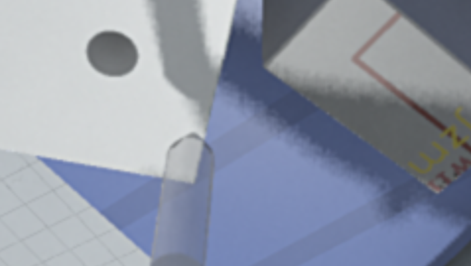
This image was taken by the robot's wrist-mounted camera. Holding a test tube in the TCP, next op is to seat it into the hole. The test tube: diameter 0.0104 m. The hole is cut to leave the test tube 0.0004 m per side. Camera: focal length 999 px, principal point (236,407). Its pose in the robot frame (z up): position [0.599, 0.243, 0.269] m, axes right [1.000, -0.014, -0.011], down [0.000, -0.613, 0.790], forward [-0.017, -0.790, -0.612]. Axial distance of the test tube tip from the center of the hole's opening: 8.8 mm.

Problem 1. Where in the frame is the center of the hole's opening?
(112,54)
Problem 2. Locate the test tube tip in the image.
(193,137)
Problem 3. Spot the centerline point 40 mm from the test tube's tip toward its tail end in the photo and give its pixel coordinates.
(180,242)
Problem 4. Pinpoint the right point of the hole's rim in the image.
(138,58)
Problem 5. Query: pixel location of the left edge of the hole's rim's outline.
(85,50)
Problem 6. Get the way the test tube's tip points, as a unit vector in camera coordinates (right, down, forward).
[0.03, -0.70, 0.72]
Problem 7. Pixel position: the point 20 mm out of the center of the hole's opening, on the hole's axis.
(103,111)
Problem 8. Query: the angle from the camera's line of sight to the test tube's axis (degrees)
29°
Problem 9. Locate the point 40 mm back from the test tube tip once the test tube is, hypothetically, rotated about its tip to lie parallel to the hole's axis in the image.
(185,265)
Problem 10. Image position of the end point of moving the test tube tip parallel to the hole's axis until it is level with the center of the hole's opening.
(194,113)
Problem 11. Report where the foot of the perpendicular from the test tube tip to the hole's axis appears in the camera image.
(108,78)
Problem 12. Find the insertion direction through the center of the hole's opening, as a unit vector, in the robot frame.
[0.00, 0.00, -1.00]
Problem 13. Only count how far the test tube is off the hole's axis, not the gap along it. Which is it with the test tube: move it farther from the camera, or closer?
Move it closer to the camera, 12.0 mm.
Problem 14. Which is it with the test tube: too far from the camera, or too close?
Too far from the camera, 12.0 mm.
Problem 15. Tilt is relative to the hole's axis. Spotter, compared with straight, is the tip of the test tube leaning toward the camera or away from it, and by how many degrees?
Away from the camera, 8°
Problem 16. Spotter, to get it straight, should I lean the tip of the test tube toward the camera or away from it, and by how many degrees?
Toward the camera, 8°
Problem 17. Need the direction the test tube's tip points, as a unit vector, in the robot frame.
[0.02, -0.14, -0.99]
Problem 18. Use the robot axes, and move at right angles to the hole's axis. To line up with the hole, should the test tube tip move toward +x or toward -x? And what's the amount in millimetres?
-x, 16.9 mm
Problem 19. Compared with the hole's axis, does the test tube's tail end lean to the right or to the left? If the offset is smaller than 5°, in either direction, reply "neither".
neither
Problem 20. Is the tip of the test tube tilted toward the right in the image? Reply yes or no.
yes
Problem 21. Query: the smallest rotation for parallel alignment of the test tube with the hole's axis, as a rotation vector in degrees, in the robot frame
[8, 1, 0]
